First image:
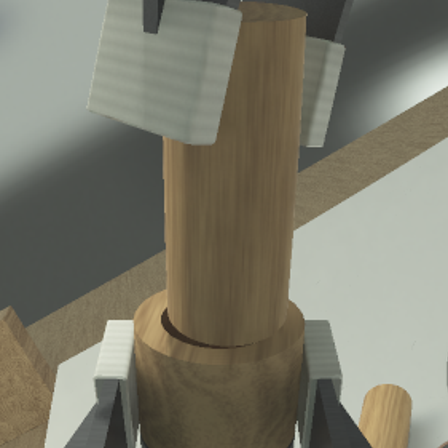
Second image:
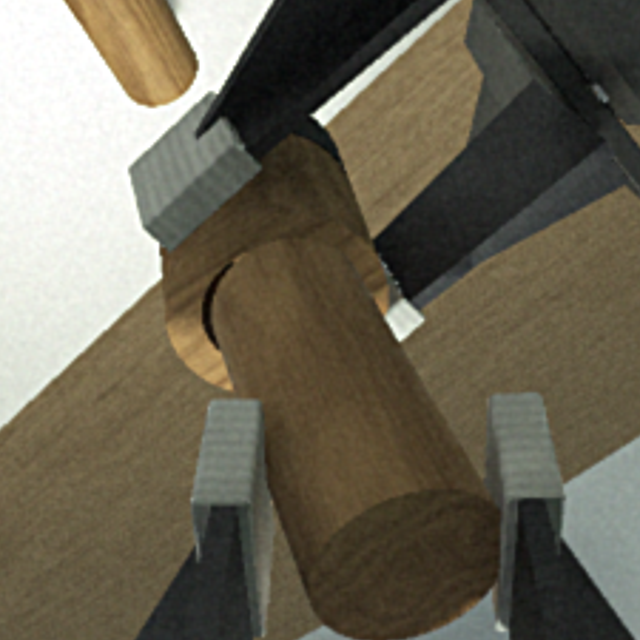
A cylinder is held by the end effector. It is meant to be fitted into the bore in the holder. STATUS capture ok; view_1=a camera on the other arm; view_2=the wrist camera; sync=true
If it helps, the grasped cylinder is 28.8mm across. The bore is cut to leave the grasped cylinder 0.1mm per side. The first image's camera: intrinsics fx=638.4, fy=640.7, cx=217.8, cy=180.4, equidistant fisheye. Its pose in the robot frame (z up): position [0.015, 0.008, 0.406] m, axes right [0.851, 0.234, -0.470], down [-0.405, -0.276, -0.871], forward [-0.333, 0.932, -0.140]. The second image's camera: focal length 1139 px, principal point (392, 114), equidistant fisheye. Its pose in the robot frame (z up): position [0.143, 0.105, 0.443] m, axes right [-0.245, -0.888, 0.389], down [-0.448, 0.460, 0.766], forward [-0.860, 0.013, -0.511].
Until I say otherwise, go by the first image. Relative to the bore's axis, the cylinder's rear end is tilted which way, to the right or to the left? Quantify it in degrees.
right, 0.1 degrees
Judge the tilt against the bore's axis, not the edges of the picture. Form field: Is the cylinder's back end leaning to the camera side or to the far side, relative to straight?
The back end leans 6.9° to the camera side.
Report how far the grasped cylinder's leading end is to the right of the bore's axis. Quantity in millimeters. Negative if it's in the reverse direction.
1.9
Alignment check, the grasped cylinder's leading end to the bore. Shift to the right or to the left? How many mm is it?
left, 1.9 mm
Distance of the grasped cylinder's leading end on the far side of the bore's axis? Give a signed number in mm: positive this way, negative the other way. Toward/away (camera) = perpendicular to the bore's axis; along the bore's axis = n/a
-3.4
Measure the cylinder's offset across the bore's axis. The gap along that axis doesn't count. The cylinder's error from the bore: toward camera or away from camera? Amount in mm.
Toward camera, 3.4 mm.
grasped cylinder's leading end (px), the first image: (227, 309)
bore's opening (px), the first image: (219, 318)
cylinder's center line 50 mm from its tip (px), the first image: (231, 108)
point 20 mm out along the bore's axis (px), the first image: (220, 243)
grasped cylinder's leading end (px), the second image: (288, 307)
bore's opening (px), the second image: (278, 309)
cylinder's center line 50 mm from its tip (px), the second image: (367, 477)
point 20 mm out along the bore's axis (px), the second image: (293, 376)
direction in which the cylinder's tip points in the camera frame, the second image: [-0.31, -0.36, 0.88]
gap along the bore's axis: 4.4 mm
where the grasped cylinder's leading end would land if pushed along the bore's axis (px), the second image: (285, 293)
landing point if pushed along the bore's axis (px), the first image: (226, 325)
